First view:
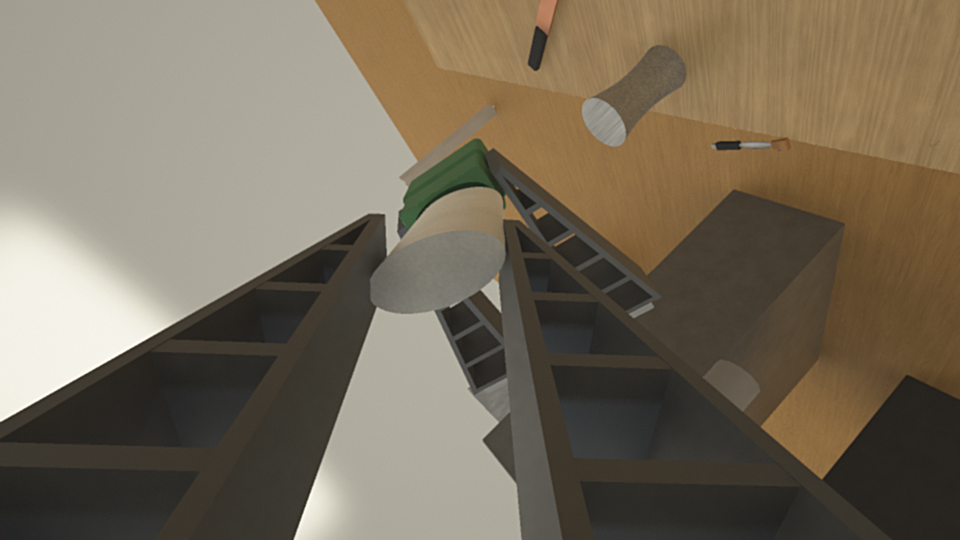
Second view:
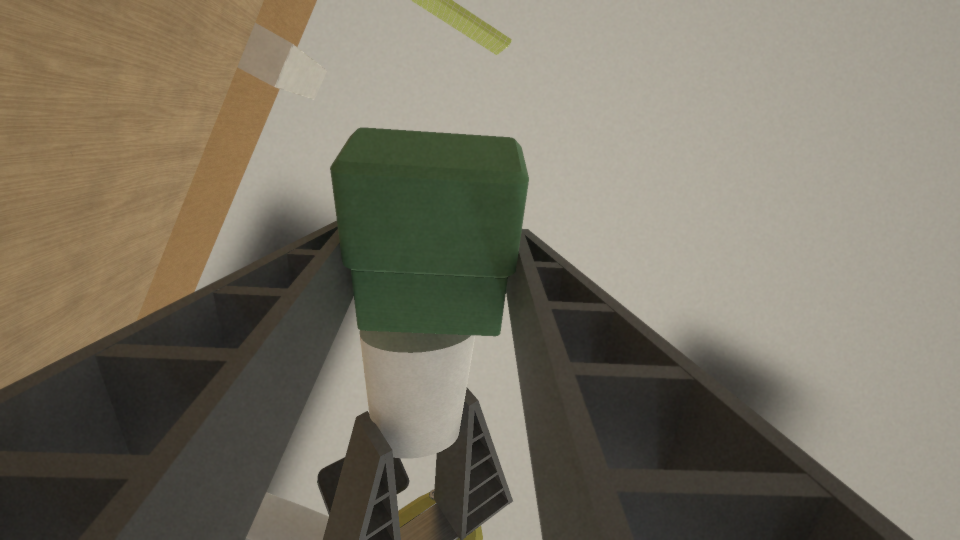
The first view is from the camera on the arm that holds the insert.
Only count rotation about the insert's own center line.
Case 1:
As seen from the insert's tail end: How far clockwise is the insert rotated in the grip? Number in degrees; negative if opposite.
-25
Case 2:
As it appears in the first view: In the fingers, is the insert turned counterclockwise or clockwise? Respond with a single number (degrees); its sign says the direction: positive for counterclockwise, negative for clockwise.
25
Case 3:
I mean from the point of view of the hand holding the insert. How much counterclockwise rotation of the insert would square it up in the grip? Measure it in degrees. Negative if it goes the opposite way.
-25
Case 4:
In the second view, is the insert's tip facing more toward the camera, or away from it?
Toward
